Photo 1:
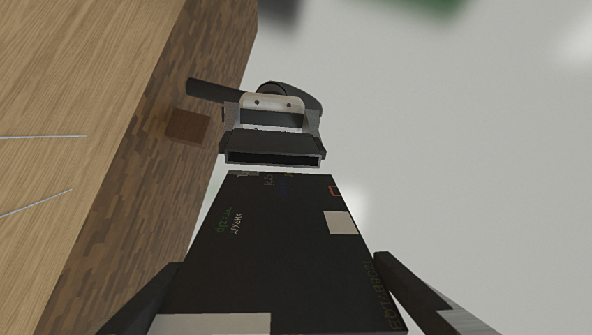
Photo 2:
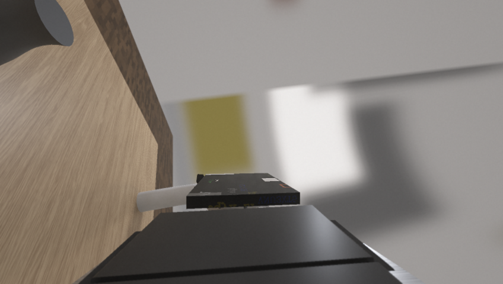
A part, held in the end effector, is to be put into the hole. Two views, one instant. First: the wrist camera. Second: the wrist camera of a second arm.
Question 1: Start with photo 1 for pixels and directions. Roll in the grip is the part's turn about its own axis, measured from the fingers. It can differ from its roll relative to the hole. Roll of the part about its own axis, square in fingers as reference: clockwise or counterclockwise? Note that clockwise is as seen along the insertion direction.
Clockwise
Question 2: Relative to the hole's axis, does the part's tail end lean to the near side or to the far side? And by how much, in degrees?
3.4° to the near side
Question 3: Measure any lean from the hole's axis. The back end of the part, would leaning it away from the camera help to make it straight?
Yes
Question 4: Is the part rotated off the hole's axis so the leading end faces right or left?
Right
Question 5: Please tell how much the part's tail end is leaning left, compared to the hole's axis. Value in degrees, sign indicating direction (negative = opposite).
2.2
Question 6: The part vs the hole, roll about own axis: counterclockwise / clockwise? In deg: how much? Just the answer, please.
1.4° counterclockwise
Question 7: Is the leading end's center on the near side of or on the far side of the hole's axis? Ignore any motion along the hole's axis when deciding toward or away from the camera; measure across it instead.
Far side
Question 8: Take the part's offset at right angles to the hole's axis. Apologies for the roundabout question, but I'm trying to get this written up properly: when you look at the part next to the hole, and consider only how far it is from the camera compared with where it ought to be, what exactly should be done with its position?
Move it closer to the camera
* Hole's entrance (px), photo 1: [274, 159]
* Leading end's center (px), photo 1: [280, 177]
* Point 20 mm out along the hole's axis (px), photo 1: [274, 172]
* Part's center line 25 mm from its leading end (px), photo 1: [281, 198]
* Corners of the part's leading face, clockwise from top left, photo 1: [228, 169], [331, 174], [329, 184], [229, 179]
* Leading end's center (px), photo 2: [245, 200]
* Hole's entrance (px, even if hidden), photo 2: [238, 221]
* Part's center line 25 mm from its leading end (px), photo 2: [241, 190]
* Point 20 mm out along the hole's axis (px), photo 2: [238, 205]
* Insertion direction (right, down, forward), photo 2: [0.08, 0.01, -1.00]
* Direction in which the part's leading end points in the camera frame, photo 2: [0.12, -0.04, -0.99]
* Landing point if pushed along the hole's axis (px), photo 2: [247, 216]
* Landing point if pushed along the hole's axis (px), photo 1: [279, 162]
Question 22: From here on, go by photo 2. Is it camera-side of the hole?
Yes.
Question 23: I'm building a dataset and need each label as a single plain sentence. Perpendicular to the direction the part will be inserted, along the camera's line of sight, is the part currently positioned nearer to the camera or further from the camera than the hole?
It is positioned nearer to the camera.
